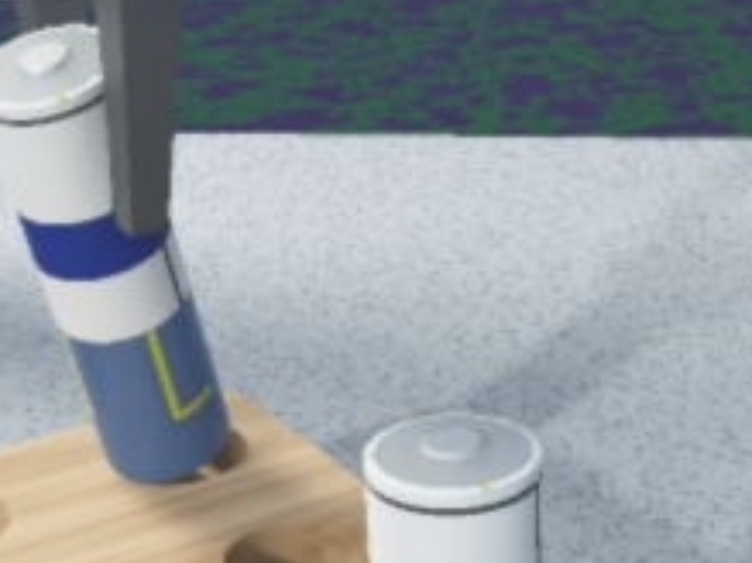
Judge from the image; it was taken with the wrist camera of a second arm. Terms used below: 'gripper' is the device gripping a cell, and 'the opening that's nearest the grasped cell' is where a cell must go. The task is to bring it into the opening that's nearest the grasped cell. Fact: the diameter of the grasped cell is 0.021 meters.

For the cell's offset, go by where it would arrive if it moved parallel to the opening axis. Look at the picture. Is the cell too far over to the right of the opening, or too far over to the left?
left
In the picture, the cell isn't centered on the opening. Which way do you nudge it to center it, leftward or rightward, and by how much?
Rightward, 1.6 mm
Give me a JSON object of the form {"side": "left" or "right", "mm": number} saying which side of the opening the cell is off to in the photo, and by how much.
{"side": "left", "mm": 1.6}
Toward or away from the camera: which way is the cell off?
Toward the camera
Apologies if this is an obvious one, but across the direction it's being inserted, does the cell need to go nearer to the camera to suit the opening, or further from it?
further
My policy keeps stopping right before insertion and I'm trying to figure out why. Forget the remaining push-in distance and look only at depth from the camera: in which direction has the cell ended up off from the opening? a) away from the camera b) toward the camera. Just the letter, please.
b
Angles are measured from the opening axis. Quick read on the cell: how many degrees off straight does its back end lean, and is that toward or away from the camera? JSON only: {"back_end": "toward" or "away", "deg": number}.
{"back_end": "toward", "deg": 15.0}
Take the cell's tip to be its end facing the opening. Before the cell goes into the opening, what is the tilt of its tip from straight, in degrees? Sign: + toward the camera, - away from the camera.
-15.0°
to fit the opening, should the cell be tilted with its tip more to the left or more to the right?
left
